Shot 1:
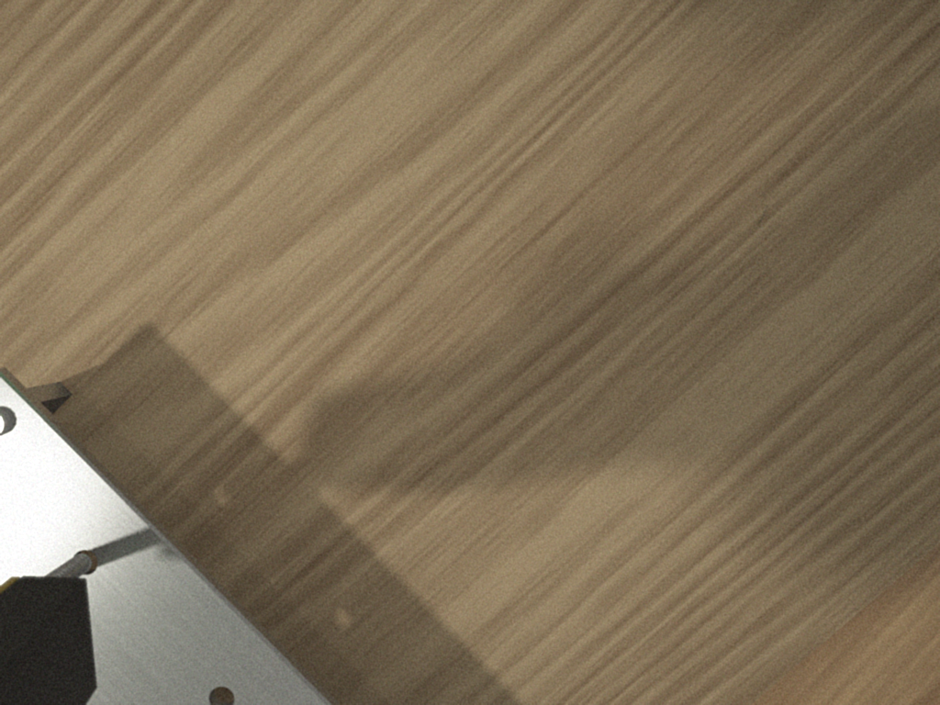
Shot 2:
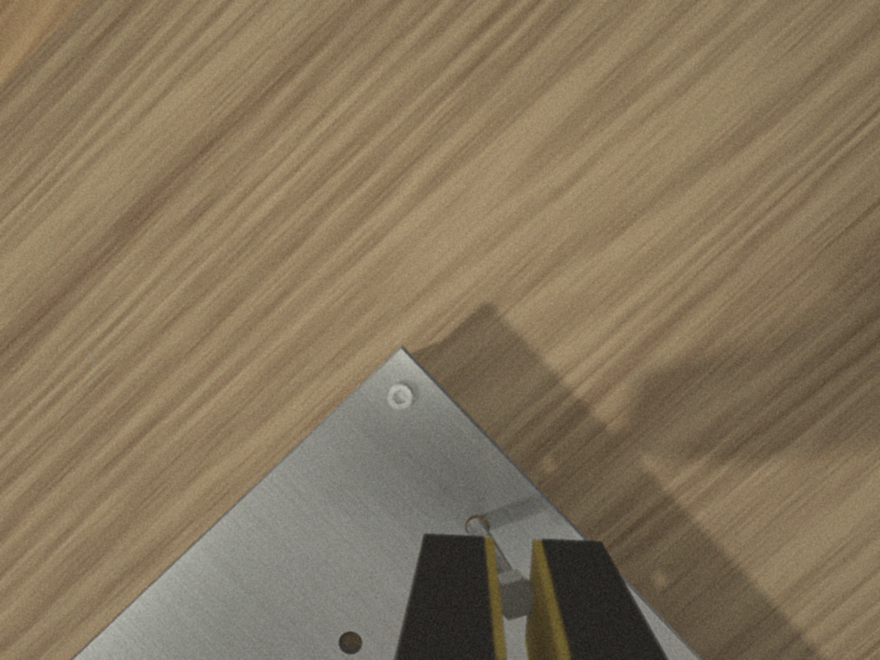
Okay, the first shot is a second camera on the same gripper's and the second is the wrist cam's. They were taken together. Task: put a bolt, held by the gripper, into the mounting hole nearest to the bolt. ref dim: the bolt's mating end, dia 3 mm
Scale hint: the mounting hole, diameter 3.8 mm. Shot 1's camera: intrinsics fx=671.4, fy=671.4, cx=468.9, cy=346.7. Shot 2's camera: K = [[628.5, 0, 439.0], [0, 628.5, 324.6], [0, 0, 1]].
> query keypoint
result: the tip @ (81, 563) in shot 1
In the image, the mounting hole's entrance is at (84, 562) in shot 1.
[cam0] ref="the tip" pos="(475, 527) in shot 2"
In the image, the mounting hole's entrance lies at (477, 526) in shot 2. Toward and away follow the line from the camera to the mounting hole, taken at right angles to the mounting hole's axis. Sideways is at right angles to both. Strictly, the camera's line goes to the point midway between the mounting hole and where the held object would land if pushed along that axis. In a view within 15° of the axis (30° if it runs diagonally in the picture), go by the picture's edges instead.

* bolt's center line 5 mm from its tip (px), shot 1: (65, 574)
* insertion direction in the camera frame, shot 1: [0.01, -0.07, 1.00]
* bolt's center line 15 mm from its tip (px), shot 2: (495, 563)
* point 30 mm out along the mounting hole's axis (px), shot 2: (490, 634)
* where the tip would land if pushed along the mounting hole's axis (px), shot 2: (475, 526)
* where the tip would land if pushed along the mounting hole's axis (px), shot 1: (83, 562)
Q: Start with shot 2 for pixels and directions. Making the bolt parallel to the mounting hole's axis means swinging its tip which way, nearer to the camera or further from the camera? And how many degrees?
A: 3 deg nearer
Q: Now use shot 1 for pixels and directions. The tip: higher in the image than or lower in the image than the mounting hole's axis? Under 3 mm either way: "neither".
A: neither
